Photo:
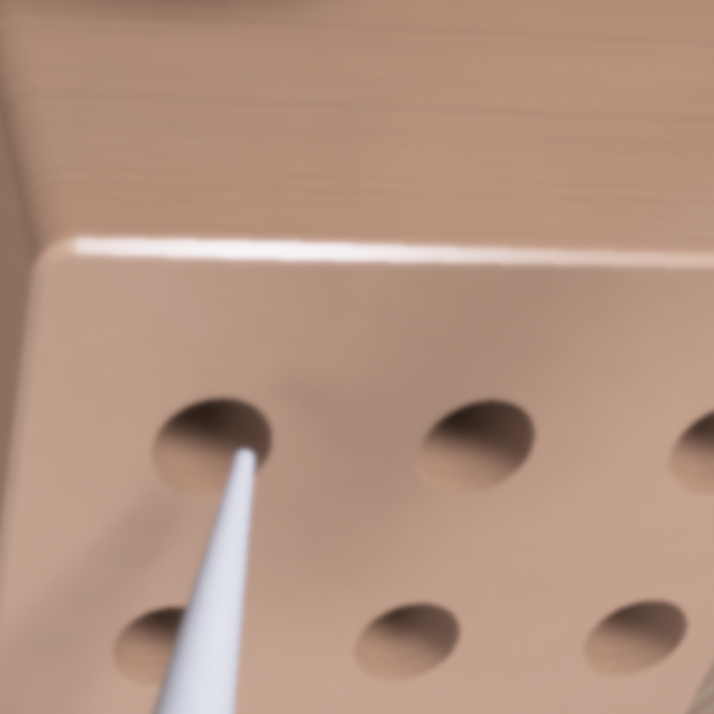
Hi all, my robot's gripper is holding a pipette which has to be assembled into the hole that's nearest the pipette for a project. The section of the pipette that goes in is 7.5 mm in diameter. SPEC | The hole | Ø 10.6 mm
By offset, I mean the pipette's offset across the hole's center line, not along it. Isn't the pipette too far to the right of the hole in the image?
Yes

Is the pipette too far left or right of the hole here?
right

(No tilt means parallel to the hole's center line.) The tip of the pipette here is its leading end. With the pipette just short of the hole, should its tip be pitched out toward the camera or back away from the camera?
Back away from the camera

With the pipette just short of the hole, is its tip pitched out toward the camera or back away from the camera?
Out toward the camera

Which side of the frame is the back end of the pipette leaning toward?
Left

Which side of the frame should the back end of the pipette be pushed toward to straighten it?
Right

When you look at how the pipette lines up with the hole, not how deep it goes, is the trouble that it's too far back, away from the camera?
No

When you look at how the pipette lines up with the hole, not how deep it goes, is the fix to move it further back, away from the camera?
Yes
